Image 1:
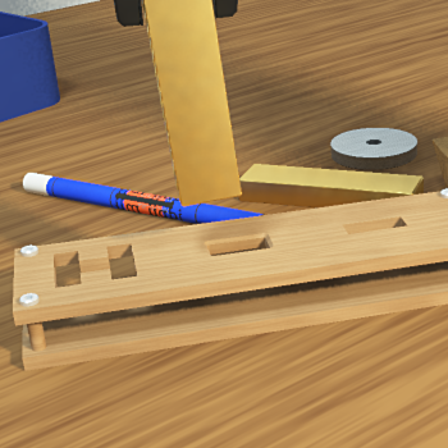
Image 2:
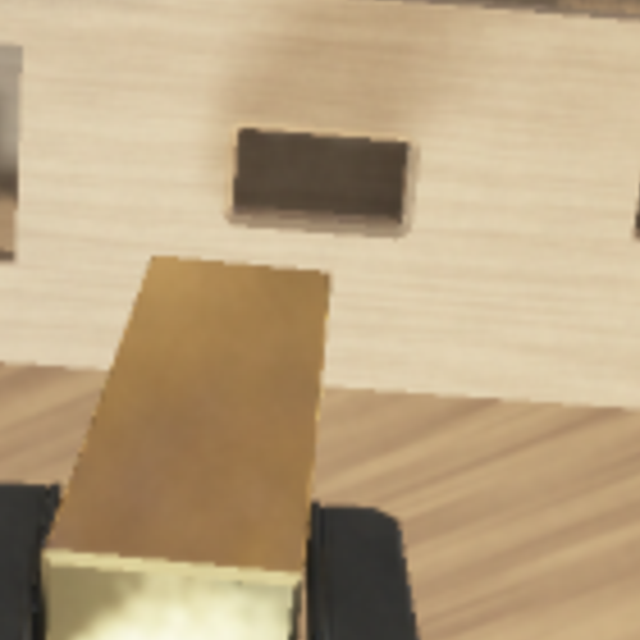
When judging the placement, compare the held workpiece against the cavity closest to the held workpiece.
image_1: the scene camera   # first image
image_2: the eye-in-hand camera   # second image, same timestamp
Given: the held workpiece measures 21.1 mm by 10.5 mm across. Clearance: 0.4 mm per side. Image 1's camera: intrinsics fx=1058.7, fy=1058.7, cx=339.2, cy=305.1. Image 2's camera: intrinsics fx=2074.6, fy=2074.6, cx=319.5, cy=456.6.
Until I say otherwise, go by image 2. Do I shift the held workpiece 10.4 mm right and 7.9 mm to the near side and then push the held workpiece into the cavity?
No. Swing the held workpiece's rear end 3 deg right, pivoting on its tip. Then make that move, and push it straight in.
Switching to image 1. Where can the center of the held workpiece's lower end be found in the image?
(210, 196)
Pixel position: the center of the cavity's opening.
(238, 244)
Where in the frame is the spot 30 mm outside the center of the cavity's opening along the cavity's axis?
(231, 167)
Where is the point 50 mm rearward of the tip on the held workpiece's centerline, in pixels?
(185, 54)
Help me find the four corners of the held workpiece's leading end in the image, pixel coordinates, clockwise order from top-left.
(180, 197), (236, 186), (240, 196), (183, 207)
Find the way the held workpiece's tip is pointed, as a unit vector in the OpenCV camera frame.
[0.10, 0.87, 0.48]
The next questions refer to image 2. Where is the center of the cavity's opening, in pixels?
(321, 180)
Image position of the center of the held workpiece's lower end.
(238, 304)
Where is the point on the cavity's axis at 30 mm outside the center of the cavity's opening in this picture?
(328, 253)
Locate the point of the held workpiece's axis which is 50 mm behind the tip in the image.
(201, 472)
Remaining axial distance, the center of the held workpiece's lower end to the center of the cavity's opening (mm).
23.6 mm
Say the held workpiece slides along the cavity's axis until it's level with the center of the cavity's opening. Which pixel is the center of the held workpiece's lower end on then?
(240, 243)
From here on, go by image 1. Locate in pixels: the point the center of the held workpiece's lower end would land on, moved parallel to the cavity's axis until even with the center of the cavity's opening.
(216, 258)
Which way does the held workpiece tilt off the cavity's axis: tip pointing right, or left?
right
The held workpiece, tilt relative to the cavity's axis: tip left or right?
right
